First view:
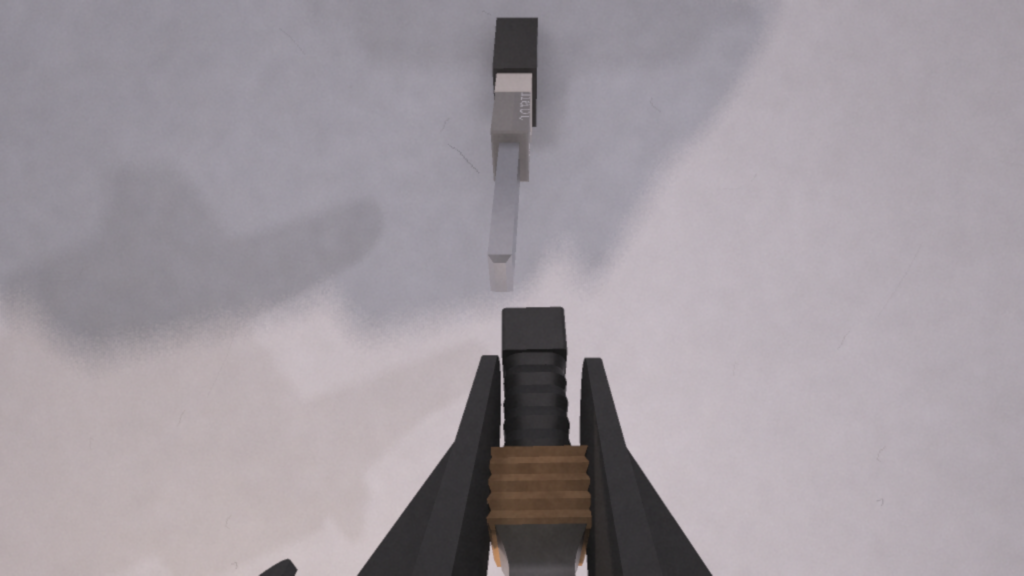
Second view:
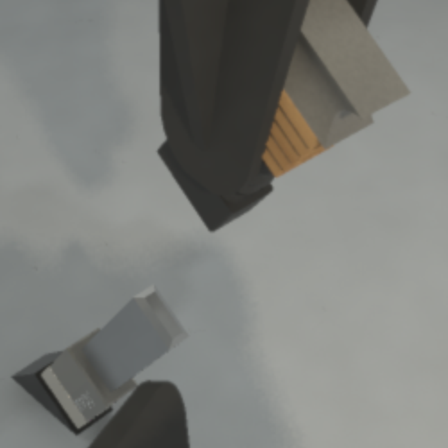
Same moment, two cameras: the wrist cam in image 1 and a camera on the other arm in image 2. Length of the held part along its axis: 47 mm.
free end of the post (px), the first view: [500, 277]
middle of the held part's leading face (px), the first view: [532, 336]
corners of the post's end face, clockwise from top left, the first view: [493, 263], [505, 263], [507, 291], [495, 291]
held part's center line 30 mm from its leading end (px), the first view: [538, 498]
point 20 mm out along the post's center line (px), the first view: [494, 347]
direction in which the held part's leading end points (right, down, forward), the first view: [0.00, -0.76, 0.65]
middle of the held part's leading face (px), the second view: [203, 180]
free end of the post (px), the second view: [163, 314]
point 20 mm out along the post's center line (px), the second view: [199, 284]
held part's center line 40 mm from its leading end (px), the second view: [319, 67]
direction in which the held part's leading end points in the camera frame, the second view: [-0.57, 0.33, 0.76]
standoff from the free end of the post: 28 mm
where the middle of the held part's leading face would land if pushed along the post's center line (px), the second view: [153, 235]
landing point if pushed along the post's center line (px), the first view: [536, 231]

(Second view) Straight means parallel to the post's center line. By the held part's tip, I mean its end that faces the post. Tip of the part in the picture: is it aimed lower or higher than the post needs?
lower

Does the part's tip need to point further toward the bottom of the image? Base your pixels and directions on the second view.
No

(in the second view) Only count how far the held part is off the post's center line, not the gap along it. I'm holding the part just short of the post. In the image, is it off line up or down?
up

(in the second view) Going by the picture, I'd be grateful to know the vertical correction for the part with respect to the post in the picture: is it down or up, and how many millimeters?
Down, 17 mm

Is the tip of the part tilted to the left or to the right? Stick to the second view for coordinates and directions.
The tip is tilted to the left.

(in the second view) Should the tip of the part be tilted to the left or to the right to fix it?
The tip should be tilted to the right.
